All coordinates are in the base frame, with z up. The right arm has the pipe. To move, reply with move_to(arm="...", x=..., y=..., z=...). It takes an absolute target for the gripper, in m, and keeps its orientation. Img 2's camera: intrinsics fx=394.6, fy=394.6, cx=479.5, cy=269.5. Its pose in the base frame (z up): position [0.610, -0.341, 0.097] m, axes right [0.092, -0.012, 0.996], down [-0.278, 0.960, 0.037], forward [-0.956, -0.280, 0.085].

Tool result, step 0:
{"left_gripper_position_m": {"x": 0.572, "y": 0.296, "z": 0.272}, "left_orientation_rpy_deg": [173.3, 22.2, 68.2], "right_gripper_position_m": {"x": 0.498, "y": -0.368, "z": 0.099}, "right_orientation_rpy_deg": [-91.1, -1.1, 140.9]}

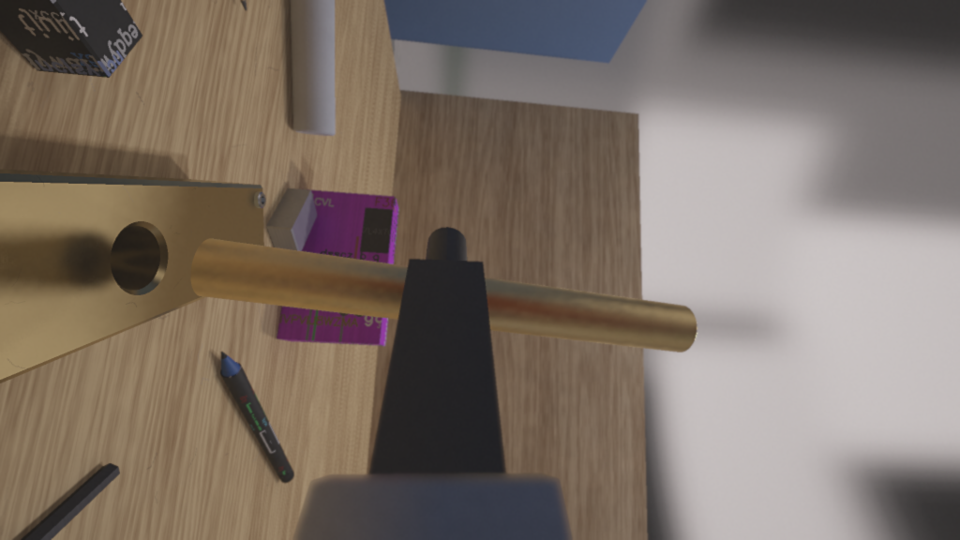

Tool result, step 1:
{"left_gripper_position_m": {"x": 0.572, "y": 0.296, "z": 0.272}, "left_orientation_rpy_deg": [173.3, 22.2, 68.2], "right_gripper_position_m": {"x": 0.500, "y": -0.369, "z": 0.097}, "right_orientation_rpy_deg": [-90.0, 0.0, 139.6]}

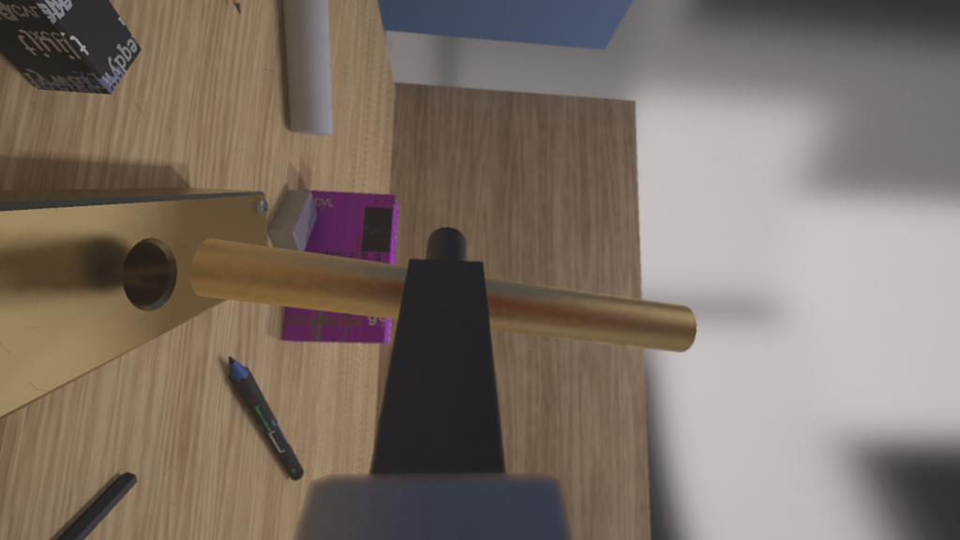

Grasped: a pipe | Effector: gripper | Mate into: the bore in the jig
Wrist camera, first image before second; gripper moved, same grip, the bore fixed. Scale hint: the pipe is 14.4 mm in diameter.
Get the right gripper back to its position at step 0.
move_to(arm="right", x=0.498, y=-0.368, z=0.099)

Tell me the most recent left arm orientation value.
[173.3, 22.2, 68.2]

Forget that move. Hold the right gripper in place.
move_to(arm="right", x=0.500, y=-0.369, z=0.097)
